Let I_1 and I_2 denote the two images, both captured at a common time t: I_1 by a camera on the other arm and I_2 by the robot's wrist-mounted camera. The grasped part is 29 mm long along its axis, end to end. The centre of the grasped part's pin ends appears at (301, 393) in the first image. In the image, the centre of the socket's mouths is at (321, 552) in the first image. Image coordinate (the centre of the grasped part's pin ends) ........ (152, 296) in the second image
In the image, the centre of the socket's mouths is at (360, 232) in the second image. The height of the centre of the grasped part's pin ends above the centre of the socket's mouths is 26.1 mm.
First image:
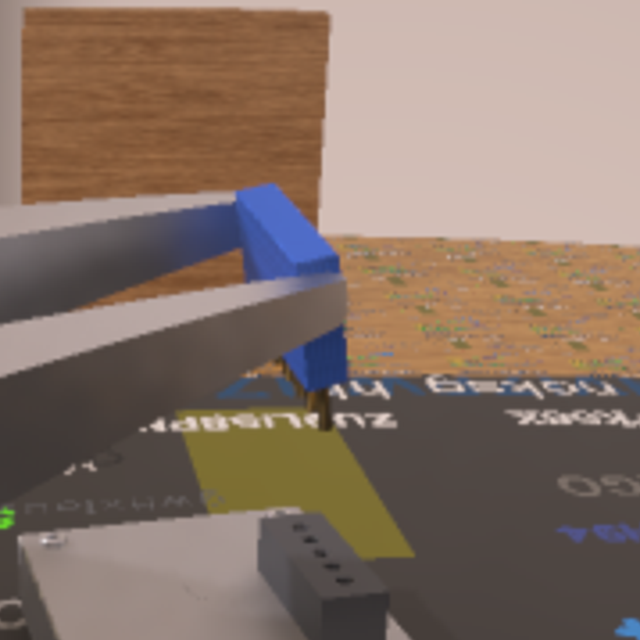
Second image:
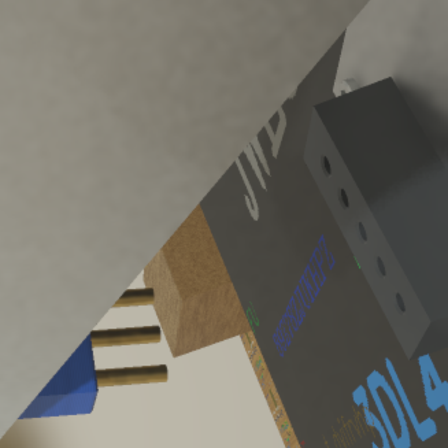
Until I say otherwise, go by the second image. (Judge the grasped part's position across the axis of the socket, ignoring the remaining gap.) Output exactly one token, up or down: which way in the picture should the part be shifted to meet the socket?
down
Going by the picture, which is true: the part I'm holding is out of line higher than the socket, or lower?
higher
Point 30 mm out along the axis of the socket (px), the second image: (121, 318)
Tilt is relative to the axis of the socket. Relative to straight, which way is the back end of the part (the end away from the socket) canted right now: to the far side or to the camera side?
Camera side
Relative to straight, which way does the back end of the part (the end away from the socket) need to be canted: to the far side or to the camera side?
Far side
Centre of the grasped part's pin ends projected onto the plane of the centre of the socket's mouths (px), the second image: (369, 217)
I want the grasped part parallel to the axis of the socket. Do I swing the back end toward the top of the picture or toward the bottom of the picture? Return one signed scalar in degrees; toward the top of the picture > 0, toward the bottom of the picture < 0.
-15
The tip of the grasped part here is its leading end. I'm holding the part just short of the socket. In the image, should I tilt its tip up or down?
Up
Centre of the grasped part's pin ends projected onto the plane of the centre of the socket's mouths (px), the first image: (293, 553)
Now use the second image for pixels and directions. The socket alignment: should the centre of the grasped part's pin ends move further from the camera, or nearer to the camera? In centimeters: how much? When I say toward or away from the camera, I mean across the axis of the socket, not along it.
0.42 cm further
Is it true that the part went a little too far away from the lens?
No
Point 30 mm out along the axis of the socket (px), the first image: (331, 368)
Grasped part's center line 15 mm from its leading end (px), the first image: (292, 305)
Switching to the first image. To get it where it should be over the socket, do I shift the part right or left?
right
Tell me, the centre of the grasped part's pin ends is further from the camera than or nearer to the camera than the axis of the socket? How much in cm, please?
0.09 cm nearer
